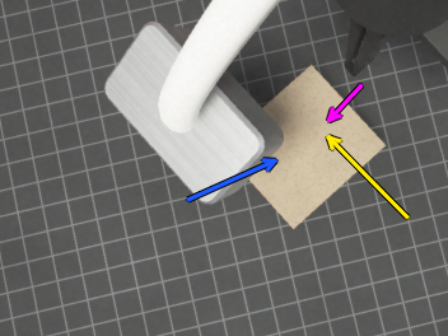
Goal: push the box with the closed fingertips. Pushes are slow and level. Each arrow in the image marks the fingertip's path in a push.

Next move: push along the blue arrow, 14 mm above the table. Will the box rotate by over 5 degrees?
No

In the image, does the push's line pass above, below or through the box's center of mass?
Through it

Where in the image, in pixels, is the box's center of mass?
[302, 149]

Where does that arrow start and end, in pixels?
From [188, 199] to [274, 160]
